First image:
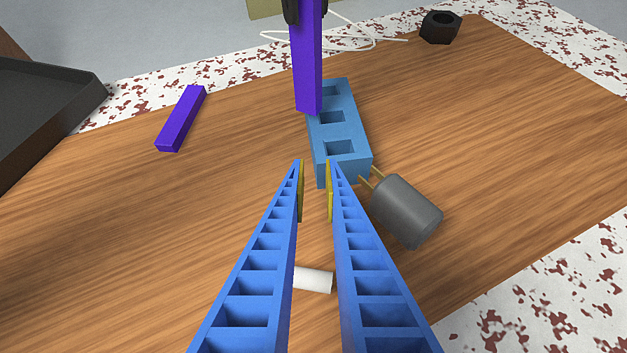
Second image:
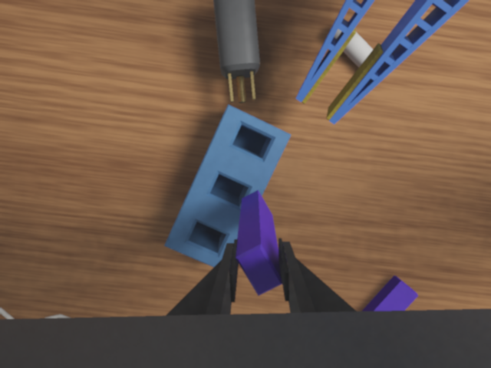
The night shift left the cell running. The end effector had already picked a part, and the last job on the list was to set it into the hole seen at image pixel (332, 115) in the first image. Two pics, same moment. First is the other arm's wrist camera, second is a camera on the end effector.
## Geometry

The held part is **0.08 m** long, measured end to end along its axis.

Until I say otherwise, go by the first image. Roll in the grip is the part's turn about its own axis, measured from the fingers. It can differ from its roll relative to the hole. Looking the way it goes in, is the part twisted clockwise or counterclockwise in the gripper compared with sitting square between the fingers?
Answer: It's twisted counterclockwise in the gripper.
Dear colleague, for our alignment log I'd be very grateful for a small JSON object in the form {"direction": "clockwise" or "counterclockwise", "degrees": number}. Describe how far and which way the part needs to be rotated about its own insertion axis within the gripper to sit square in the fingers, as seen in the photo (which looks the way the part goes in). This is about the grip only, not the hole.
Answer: {"direction": "clockwise", "degrees": 27}
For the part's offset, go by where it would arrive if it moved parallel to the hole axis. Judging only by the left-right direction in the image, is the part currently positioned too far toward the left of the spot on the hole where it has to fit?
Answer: Yes
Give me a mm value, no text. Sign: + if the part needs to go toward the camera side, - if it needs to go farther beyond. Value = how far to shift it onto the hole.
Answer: -2.3
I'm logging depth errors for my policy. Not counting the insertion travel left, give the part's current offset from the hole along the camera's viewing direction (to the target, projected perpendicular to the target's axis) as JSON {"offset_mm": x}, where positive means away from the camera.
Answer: {"offset_mm": -2.3}
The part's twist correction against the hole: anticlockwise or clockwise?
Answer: The twist correction is anticlockwise.
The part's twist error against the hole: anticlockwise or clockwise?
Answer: The twist error is clockwise.
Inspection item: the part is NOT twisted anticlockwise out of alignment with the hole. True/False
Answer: True
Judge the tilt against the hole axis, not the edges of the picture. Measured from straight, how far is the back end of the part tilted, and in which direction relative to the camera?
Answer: 5°, away from the camera
